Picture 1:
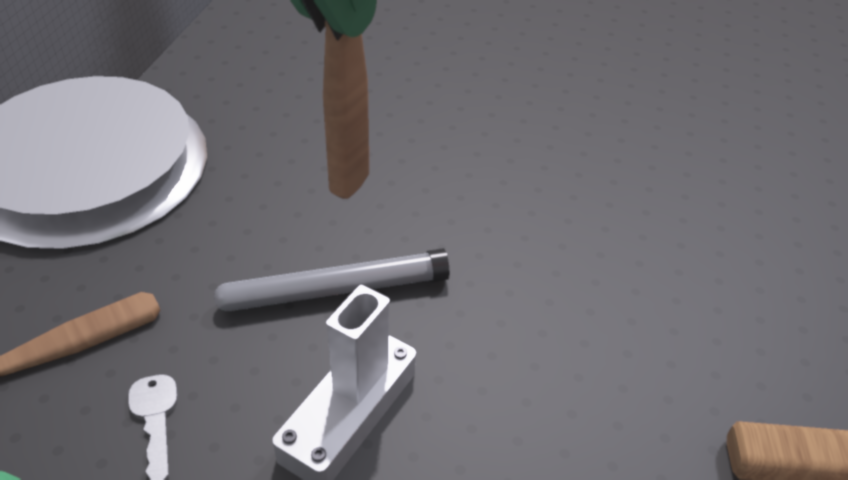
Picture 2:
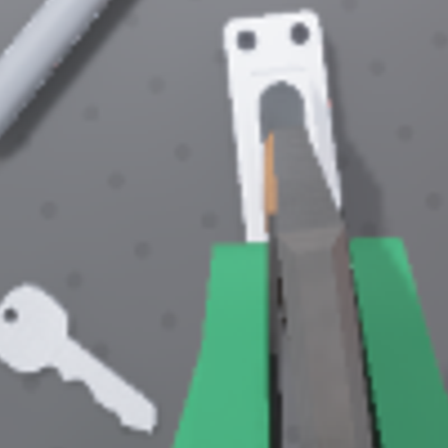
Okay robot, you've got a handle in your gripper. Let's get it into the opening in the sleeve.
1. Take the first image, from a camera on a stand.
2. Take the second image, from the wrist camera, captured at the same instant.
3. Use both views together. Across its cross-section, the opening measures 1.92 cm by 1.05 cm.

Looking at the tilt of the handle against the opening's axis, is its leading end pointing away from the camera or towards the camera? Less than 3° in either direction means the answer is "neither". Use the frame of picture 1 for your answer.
neither

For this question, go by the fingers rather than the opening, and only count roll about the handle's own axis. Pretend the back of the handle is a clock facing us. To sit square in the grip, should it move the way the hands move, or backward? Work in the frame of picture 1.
It should move the way the hands move, 5°.

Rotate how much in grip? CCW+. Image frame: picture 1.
-5°

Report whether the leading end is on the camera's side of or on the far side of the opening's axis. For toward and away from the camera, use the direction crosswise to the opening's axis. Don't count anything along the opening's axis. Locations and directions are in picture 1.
camera's side

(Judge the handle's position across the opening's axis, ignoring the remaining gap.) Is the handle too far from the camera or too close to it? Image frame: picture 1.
Too close to the camera, by 2 mm.
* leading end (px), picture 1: (349, 189)
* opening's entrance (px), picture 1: (358, 311)
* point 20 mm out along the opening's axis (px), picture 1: (356, 275)
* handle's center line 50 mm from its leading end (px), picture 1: (344, 51)
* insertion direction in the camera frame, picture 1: [-0.03, 0.70, 0.72]
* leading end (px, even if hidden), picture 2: (291, 179)
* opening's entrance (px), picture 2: (283, 126)
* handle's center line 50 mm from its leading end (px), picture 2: (302, 253)
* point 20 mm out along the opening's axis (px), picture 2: (284, 136)
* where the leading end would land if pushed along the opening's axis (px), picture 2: (285, 136)
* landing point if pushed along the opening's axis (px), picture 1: (355, 315)

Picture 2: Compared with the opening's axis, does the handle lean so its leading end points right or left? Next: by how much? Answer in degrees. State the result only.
0°
